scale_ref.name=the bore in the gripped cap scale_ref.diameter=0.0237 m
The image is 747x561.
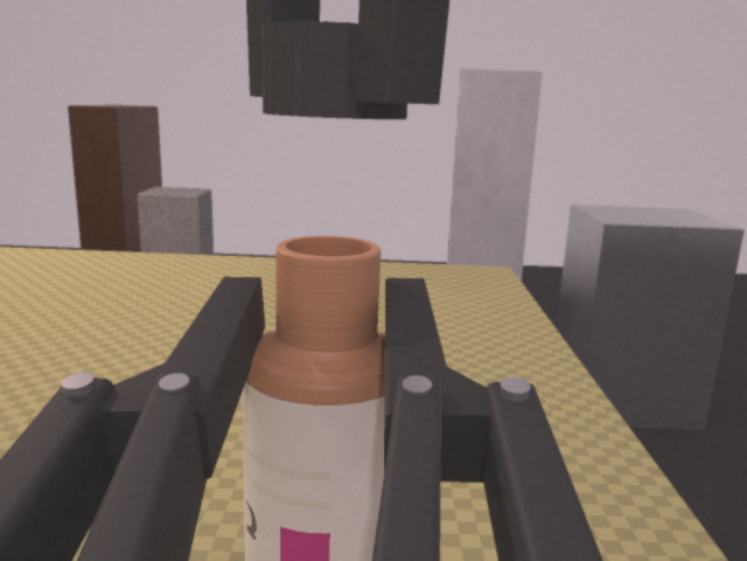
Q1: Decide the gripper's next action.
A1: Shift the gripped cap 0.7 mm to the left and 2.9 mm nearer to the camera. Then push it straight on.

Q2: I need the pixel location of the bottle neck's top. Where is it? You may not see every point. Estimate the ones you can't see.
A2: (328, 246)

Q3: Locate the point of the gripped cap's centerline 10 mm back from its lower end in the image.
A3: (336, 64)

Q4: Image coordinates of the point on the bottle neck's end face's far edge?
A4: (329, 235)

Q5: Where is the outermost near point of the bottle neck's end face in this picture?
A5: (328, 258)

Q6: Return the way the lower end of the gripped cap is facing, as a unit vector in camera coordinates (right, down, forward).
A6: [-0.04, 0.96, 0.27]

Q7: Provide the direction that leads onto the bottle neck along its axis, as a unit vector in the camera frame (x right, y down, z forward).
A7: [-0.04, 0.96, 0.27]

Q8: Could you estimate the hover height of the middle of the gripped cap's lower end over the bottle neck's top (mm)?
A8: 26.4

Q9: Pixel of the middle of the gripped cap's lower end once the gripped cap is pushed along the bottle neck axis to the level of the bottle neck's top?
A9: (332, 243)
